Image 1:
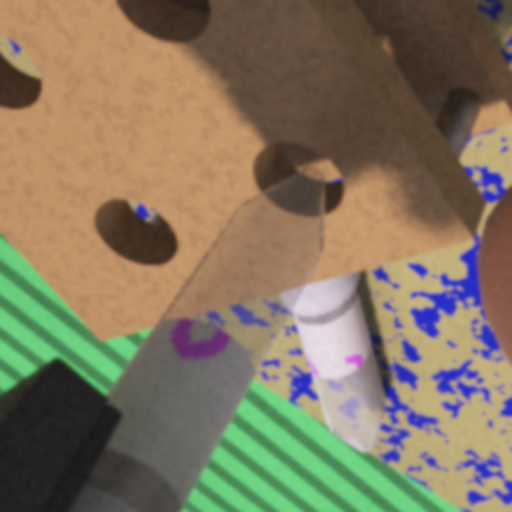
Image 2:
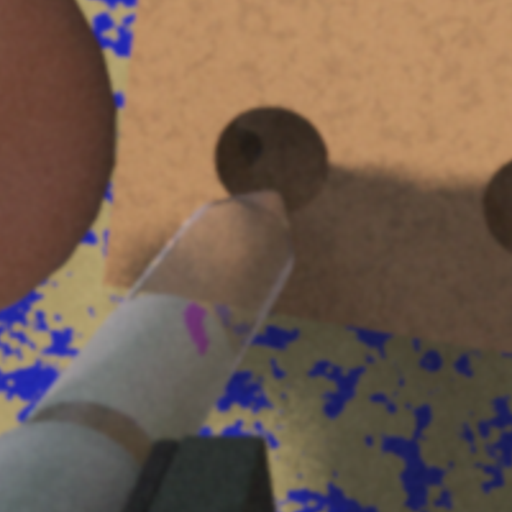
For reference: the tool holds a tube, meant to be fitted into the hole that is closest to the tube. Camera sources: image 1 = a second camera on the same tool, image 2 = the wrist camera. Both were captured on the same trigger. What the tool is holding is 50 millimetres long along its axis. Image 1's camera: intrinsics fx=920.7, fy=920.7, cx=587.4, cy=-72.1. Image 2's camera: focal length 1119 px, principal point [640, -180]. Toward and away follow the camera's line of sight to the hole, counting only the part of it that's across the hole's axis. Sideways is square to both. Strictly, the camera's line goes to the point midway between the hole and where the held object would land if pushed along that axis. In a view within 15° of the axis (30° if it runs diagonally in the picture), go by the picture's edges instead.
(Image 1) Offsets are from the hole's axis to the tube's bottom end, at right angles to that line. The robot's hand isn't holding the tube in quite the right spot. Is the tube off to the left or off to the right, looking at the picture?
It's off to the right.
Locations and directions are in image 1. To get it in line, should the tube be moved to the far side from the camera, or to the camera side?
To the far side from the camera, 4 mm.
